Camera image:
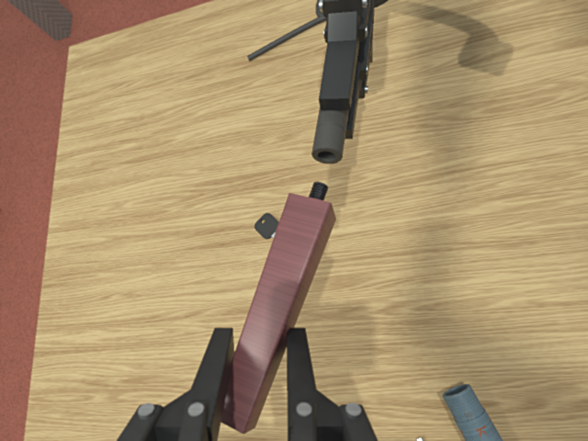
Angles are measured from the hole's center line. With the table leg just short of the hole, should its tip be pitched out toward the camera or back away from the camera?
Back away from the camera
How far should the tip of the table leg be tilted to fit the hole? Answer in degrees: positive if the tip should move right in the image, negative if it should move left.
-10°
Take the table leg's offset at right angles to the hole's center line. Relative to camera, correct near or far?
Near
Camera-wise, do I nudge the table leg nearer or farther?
nearer
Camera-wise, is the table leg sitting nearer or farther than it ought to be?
farther
